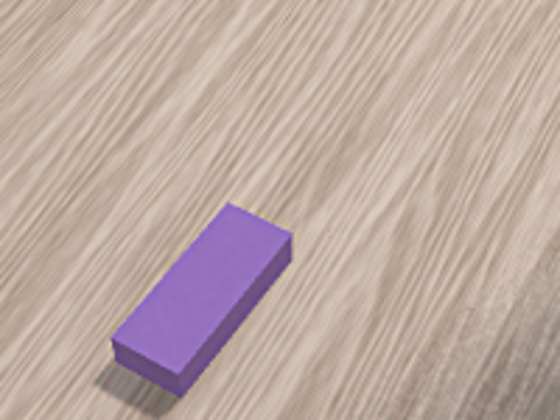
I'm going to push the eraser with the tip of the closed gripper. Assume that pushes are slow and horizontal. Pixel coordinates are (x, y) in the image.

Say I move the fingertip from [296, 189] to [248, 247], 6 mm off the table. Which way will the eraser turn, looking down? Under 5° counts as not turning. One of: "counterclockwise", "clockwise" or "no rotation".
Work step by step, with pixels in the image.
In the image, it goes mostly down.
The center of mass is at [205, 296].
The push's line passes through the center of mass.
Pushing down, through the center of mass, slides it with almost no turn.
Answer: no rotation
